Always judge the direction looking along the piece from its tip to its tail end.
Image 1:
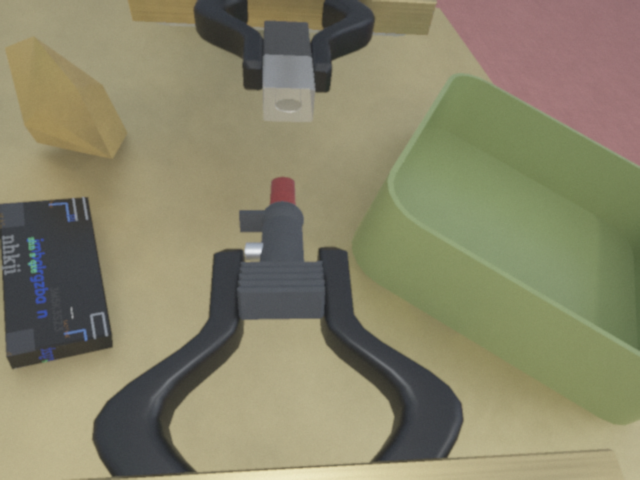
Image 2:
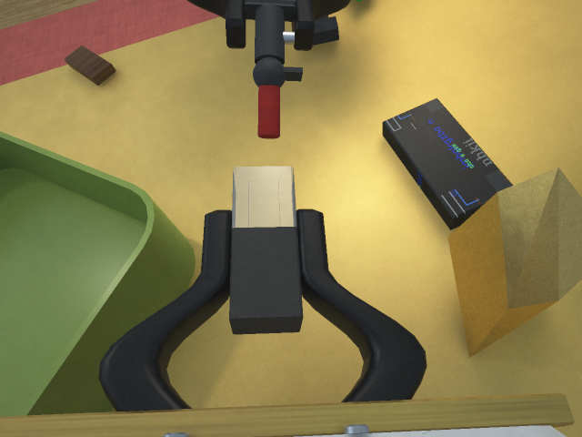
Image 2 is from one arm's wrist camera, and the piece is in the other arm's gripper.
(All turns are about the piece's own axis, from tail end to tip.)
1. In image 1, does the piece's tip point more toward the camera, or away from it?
Away
